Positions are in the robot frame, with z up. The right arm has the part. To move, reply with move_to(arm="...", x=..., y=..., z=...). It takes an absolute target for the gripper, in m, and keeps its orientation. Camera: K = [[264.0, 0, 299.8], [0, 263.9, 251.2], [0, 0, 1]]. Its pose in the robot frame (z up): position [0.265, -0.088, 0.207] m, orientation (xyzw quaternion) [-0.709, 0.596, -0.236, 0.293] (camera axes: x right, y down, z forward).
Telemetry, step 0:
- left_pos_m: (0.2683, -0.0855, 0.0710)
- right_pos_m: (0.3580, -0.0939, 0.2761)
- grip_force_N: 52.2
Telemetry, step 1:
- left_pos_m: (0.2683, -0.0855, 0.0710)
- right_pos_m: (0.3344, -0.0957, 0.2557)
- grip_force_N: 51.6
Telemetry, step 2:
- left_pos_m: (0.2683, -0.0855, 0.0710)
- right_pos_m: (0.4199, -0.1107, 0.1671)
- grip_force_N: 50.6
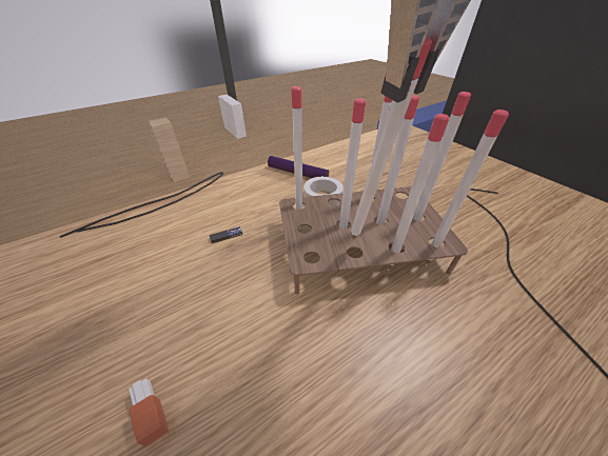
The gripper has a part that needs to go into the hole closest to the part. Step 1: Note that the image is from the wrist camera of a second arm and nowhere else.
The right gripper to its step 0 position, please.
move_to(arm="right", x=0.3580, y=-0.0939, z=0.2761)
